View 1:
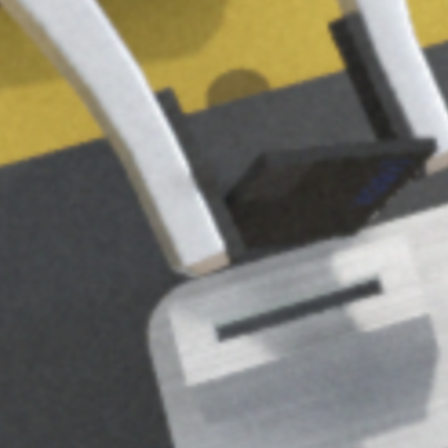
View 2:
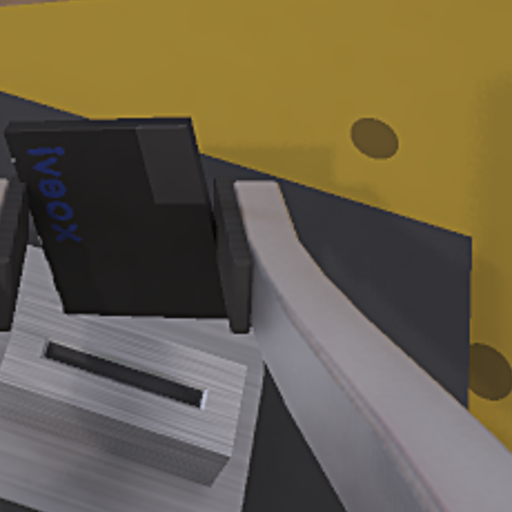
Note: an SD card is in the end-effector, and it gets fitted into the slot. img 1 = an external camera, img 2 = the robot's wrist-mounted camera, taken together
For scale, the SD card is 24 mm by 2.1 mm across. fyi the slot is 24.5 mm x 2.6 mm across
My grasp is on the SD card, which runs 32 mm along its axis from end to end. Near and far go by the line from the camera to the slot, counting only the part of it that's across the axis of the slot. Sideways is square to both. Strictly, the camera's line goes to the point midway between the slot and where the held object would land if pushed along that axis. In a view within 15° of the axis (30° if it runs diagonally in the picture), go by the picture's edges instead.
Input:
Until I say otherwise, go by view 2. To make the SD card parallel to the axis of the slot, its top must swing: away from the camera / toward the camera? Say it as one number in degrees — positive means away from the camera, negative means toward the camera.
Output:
-12
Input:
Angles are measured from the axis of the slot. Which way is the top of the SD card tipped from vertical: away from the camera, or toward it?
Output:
away
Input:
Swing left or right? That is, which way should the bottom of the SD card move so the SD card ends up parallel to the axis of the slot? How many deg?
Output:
Left, 27 degrees
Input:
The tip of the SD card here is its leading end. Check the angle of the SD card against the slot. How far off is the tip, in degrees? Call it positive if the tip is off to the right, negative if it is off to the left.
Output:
+27°
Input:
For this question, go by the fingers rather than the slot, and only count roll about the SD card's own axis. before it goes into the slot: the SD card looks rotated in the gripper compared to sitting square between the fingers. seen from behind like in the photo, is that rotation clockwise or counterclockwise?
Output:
clockwise
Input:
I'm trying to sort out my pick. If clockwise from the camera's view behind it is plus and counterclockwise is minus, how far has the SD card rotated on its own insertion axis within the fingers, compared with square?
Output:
14°
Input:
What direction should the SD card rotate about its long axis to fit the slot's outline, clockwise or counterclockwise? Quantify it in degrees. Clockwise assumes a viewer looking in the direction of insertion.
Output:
Clockwise, 1 degree
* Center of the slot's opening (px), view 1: (298, 308)
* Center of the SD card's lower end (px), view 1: (272, 239)
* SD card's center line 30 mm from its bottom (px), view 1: (347, 156)
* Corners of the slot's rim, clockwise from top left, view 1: (213, 325), (376, 276), (381, 291), (217, 340)
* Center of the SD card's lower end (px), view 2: (148, 312)
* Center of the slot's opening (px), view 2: (124, 372)
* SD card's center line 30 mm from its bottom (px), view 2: (98, 136)
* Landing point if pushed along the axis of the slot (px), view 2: (124, 373)
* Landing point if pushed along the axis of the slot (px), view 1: (297, 308)
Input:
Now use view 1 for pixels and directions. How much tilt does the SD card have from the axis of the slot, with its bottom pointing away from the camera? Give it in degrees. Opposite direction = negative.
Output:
16
